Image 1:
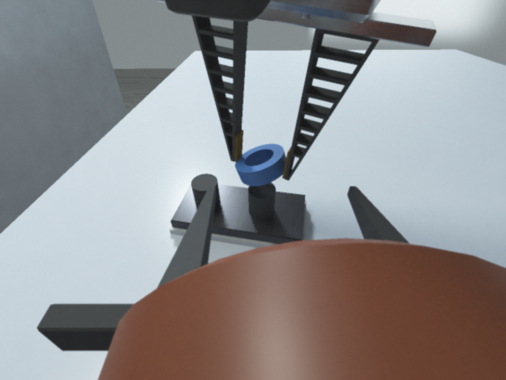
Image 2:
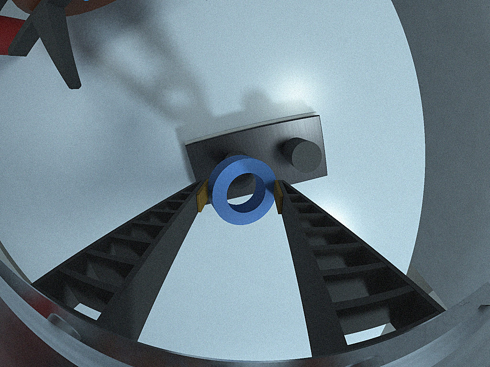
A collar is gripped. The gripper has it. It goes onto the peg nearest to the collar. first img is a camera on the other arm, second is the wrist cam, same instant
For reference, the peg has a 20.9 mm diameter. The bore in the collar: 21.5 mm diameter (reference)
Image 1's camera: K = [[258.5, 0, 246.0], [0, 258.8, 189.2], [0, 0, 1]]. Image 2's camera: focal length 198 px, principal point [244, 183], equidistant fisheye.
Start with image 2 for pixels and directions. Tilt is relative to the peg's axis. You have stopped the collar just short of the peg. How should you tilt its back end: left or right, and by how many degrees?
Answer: Left, 20°
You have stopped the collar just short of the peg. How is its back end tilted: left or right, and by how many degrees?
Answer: Right, 20°
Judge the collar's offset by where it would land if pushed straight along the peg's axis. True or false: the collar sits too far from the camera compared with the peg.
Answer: True
